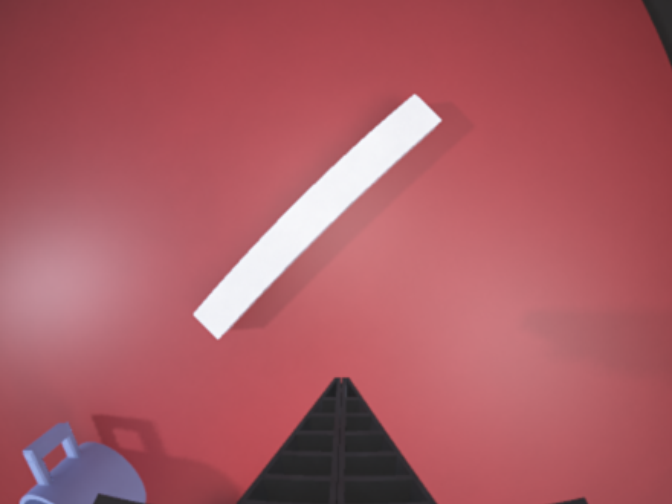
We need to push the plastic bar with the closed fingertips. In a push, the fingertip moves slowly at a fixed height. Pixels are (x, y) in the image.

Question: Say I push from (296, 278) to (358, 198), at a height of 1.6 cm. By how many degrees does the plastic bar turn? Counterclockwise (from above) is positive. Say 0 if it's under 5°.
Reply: 0
